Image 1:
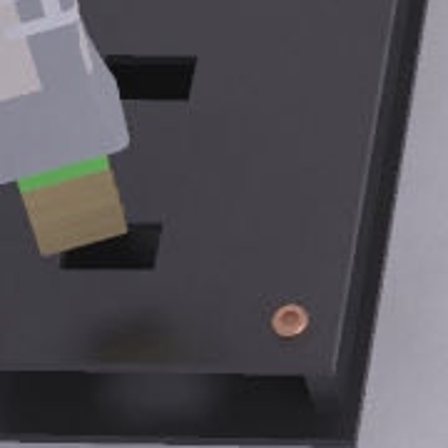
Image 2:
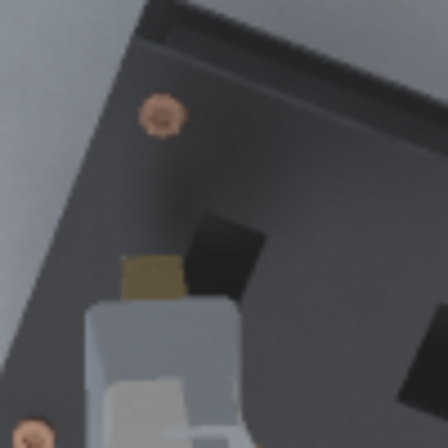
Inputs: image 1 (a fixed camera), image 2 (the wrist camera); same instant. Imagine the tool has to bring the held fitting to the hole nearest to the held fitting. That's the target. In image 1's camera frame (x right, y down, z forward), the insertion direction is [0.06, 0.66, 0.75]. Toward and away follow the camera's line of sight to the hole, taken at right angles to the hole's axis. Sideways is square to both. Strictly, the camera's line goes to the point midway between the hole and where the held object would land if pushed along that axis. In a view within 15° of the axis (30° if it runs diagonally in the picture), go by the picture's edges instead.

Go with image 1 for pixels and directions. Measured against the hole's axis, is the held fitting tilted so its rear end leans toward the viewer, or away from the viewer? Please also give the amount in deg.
10° away
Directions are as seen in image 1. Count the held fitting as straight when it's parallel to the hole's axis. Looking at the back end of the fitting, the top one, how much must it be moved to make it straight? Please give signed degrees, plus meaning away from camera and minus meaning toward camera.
-10°
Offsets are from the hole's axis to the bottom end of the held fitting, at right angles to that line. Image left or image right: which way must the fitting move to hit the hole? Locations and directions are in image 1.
Image right
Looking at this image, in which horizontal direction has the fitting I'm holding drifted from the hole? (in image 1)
To the left.
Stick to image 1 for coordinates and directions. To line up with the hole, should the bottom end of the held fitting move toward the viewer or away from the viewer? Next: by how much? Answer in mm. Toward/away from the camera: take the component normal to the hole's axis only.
4.7 mm away
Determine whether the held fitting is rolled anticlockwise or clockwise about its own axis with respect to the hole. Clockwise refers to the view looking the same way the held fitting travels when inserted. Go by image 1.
Anticlockwise
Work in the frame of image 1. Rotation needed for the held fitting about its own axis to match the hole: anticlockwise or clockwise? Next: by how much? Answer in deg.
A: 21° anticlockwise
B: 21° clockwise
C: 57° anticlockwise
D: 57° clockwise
B
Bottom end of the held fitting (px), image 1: [82, 229]
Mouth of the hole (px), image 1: [110, 246]
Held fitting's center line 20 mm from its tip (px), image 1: [43, 105]
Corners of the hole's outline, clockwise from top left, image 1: [68, 221], [163, 222], [153, 270], [58, 269]
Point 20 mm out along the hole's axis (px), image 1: [74, 148]
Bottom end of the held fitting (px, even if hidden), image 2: [151, 303]
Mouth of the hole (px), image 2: [215, 273]
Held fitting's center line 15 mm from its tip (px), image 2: [161, 381]
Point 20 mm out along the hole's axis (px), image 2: [196, 366]
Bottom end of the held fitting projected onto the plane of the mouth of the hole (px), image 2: [164, 254]
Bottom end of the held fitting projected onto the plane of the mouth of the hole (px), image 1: [102, 284]
